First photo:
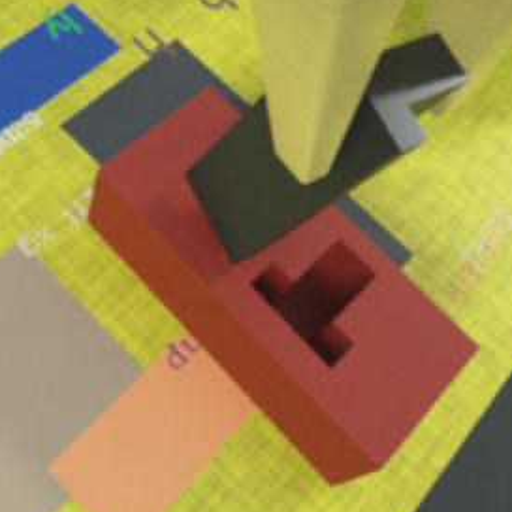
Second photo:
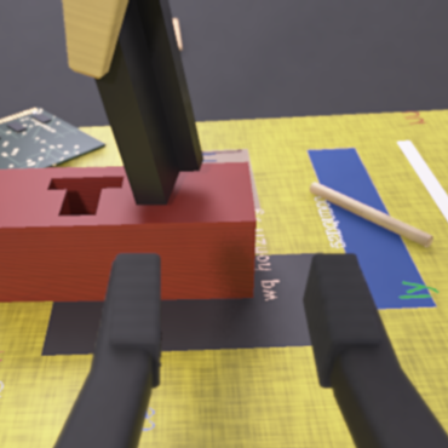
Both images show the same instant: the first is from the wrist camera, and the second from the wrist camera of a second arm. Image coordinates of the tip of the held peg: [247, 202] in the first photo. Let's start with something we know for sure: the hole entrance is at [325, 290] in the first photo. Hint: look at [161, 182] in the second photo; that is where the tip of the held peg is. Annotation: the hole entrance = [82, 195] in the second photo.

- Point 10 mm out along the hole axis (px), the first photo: [341, 274]
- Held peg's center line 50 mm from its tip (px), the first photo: [379, 96]
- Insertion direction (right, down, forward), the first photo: [-0.19, 0.49, 0.85]
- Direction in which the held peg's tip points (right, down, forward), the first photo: [-0.38, 0.42, 0.82]
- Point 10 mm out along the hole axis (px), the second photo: [78, 166]
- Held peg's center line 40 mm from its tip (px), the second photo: [126, 60]
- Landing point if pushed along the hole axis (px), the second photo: [161, 192]
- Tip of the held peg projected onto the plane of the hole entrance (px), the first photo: [243, 209]

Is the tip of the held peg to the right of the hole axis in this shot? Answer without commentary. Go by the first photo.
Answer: No

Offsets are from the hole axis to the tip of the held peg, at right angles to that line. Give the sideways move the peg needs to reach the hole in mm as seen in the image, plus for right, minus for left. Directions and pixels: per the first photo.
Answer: +18 mm

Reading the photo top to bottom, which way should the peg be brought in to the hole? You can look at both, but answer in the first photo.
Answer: Toward the bottom

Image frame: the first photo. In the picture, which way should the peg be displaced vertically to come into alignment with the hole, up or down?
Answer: Down

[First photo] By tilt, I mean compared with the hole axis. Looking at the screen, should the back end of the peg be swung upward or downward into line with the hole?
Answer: upward

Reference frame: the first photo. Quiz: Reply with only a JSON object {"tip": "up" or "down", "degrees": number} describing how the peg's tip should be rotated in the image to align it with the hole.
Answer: {"tip": "down", "degrees": 2}

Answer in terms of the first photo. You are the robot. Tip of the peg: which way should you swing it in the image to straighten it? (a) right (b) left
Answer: a

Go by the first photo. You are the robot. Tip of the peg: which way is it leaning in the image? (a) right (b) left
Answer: b

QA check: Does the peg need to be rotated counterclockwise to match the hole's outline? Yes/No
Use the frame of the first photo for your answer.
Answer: Yes

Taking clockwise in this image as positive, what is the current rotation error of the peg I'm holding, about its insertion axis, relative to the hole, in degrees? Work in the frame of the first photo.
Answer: +14°

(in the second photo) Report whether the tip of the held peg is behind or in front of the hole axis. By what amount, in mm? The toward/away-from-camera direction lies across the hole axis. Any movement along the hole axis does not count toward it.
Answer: In front, 3 mm

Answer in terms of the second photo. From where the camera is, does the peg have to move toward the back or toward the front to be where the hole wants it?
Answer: back

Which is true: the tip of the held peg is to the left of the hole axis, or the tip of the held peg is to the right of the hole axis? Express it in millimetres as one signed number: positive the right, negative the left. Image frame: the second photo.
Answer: 25

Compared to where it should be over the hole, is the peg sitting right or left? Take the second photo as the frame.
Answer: right

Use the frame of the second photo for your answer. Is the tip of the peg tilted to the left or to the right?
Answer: The tip is tilted to the right.
